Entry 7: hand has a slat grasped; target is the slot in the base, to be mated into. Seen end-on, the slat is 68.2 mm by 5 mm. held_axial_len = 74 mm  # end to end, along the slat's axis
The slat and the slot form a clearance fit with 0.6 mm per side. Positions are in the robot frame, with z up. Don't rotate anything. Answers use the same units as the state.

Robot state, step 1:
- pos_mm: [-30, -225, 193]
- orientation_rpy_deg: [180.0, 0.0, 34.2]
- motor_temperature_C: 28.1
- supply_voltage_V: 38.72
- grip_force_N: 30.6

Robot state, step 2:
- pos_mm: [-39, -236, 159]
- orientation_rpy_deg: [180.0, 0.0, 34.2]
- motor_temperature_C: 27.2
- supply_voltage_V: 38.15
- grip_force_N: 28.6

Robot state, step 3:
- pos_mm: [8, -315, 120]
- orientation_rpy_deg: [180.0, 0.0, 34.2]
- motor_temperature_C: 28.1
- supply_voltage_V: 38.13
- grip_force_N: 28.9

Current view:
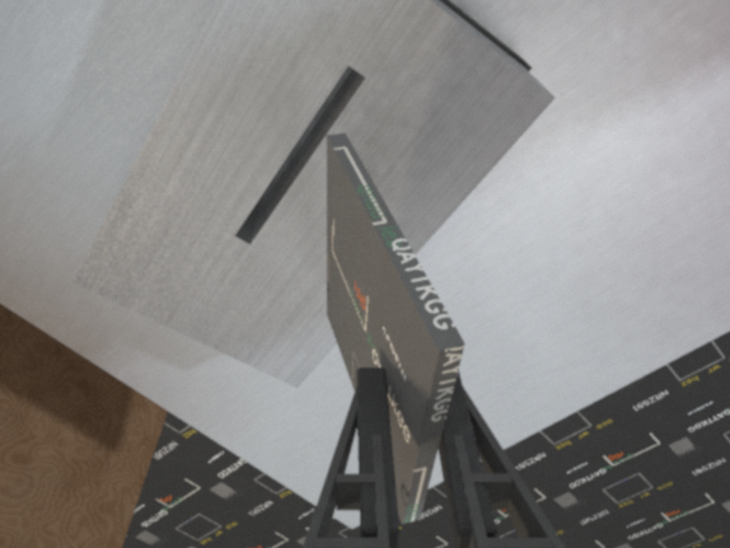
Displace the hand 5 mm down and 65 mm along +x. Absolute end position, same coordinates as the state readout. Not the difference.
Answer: [73, -315, 115]
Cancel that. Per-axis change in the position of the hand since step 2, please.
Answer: [47, -79, -39]
